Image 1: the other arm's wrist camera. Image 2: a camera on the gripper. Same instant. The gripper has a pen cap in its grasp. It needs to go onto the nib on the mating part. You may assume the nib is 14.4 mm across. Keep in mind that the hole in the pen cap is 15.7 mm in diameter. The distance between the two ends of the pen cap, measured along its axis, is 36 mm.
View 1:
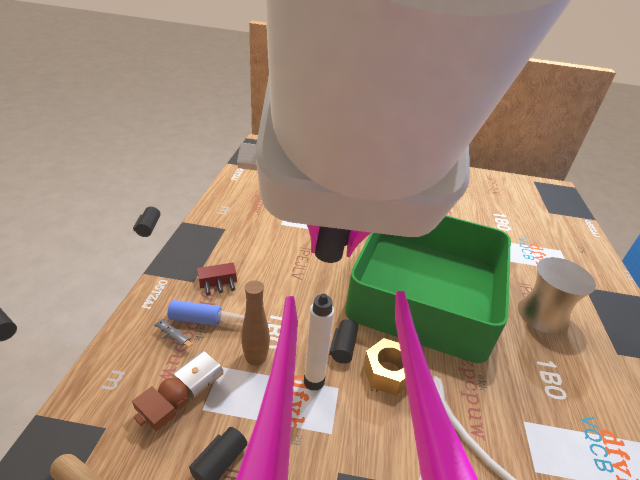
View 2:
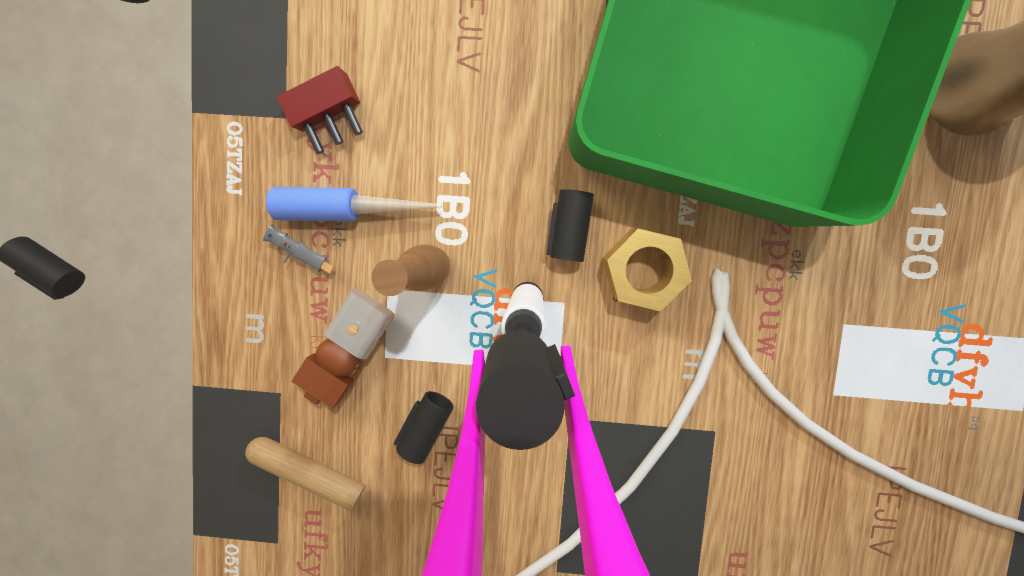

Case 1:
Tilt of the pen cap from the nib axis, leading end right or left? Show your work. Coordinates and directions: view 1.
Leading end at (328, 253)
10 mm back along its center line: (330, 241)
If it were straight, that would be at (330, 241)
The difference has a component of 0.7 px right
At about 1.59 px/mm, that's 0.7 / 1.59 = 0.4 mm
Its tail end leans asin(0.4 / 10) = 2° that way, so its leading end points left
=> Left

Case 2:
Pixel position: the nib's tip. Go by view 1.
(323, 295)

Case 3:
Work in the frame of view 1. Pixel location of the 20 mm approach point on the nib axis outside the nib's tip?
(326, 274)

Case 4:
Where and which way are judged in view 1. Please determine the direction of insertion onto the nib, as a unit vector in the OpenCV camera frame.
[-0.10, 0.79, 0.60]

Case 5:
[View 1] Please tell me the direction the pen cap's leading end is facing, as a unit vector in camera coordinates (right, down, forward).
[-0.14, 0.79, 0.60]

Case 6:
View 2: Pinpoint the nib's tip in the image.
(522, 334)

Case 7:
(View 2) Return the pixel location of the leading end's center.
(519, 362)

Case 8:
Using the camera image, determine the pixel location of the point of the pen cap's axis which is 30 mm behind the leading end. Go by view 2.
(519, 397)

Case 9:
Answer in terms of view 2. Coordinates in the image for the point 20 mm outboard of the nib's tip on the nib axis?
(520, 347)

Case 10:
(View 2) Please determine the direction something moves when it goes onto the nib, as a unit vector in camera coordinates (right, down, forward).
[0.05, -0.11, 0.99]

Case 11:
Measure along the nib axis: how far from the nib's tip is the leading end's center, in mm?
37.5 mm

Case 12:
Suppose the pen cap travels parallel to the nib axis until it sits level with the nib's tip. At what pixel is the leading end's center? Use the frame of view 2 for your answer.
(522, 334)

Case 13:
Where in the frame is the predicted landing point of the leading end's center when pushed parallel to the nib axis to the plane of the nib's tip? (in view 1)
(323, 295)
